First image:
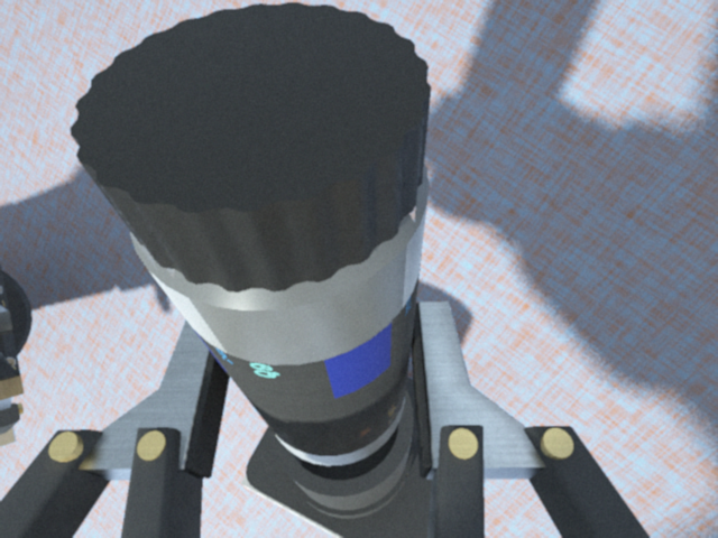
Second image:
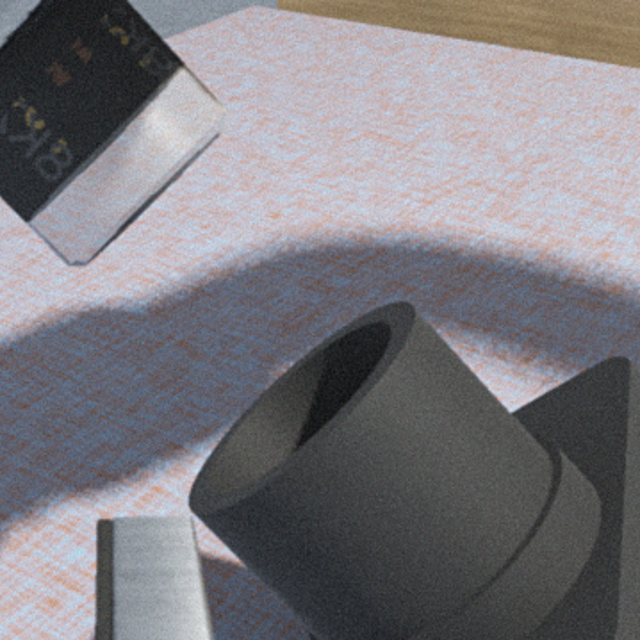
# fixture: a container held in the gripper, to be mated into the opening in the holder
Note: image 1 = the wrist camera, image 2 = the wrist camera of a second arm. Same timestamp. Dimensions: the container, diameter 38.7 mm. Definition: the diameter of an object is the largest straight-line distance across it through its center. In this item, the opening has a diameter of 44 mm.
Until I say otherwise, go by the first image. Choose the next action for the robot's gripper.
Move the container 7.3 mm away from the viewer. Then guide it straight in.
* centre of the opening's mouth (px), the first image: (341, 416)
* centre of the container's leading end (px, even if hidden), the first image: (335, 393)
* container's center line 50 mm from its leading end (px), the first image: (311, 302)
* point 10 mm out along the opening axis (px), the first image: (338, 407)
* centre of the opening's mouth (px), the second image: (296, 406)
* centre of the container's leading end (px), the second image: (154, 197)
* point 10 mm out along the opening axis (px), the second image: (259, 367)
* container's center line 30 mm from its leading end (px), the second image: (33, 69)
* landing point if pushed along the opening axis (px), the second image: (324, 377)
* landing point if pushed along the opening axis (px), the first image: (347, 435)
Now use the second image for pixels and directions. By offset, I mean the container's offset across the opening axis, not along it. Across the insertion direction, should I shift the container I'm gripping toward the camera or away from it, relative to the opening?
I should shift it toward the camera.
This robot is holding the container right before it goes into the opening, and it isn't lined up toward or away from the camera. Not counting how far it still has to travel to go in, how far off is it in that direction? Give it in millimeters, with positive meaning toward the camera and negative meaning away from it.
-1.5 mm
